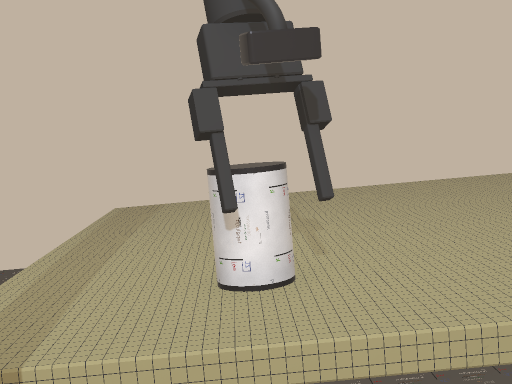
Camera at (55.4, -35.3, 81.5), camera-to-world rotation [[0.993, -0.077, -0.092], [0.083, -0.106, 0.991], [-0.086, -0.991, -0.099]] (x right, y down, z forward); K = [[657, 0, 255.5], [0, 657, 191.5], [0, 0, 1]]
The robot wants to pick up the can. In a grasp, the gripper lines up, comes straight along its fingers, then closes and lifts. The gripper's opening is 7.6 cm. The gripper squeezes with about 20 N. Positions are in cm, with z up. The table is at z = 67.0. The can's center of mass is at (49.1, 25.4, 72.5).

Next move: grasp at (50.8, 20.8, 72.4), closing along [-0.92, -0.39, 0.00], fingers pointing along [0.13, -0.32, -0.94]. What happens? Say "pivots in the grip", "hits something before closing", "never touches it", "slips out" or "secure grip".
slips out
